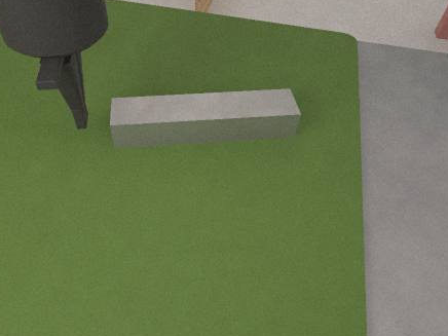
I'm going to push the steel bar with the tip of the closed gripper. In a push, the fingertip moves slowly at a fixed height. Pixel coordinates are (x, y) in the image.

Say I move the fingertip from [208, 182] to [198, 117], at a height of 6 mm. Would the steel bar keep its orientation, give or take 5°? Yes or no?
No
